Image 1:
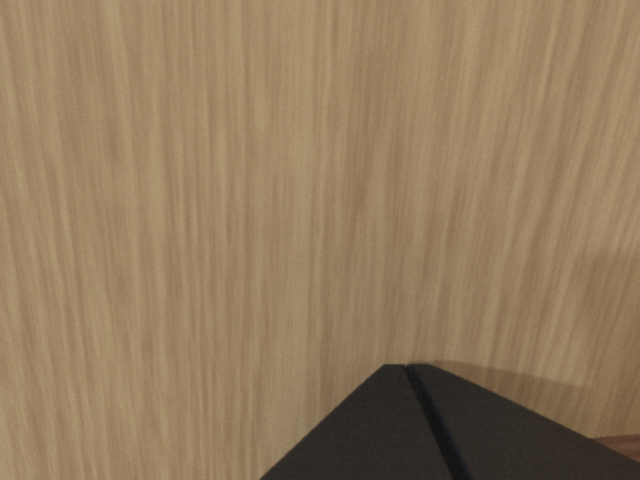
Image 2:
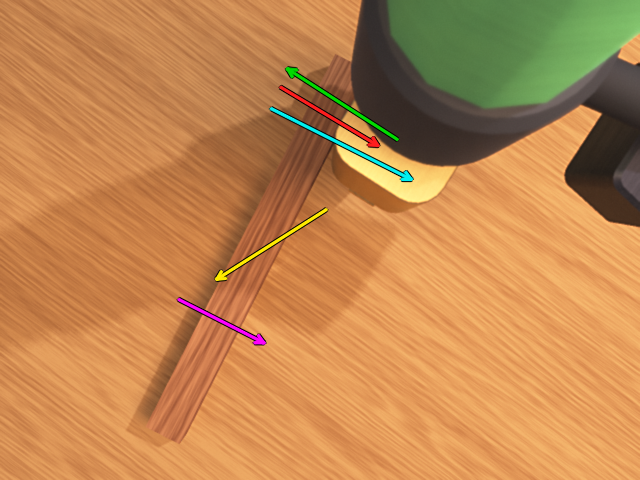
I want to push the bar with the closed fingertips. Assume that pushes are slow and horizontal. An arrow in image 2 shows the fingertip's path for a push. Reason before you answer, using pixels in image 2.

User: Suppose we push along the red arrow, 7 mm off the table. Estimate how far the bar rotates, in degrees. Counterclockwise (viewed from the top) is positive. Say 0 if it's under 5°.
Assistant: Center of mass: (259, 247)
Path: (280, 87) to (377, 145)
Looking along the push, its line passes 79 mm left of the center of mass.
Pushing on the left turns it clockwise.
Answer: -22
